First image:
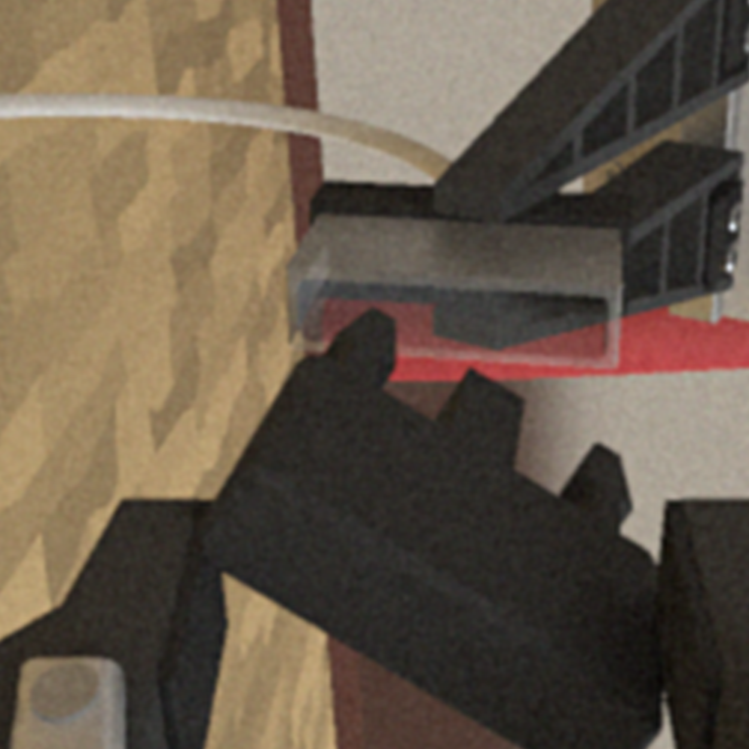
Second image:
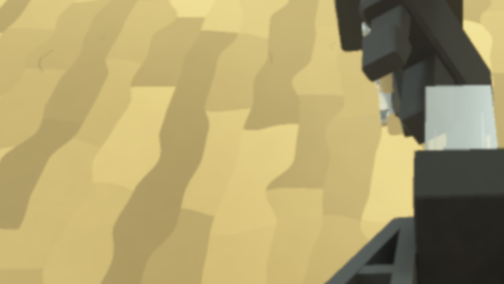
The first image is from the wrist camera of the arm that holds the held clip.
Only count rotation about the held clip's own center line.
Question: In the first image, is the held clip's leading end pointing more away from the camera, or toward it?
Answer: away
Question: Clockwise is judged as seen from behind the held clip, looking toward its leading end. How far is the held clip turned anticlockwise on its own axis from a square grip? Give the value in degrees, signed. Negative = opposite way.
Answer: -30
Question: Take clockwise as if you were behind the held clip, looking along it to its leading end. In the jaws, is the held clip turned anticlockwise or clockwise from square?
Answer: clockwise
